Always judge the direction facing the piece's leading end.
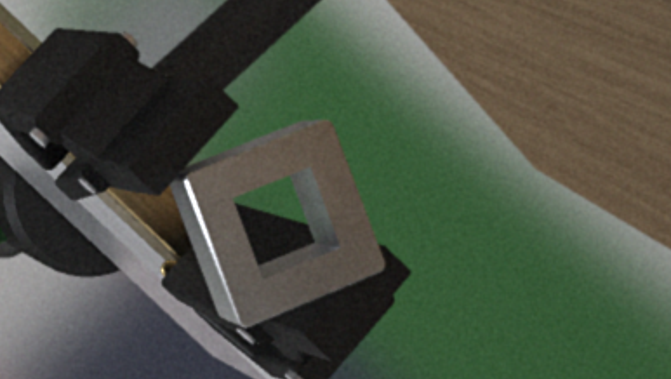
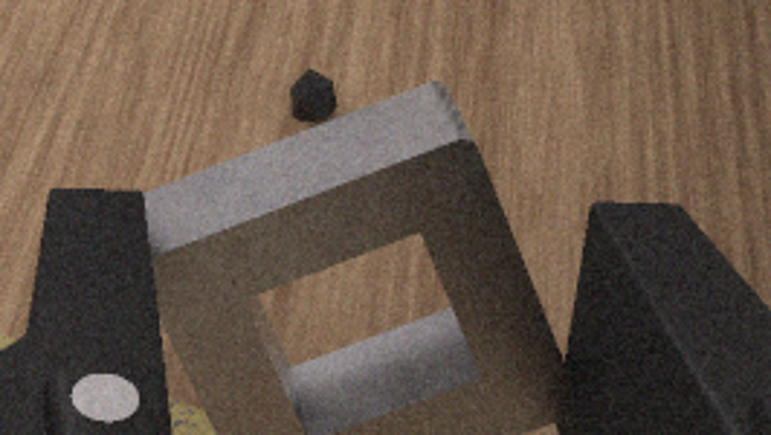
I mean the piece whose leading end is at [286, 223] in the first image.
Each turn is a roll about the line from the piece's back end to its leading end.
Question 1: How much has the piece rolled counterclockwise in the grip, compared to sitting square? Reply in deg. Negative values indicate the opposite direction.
-26.0
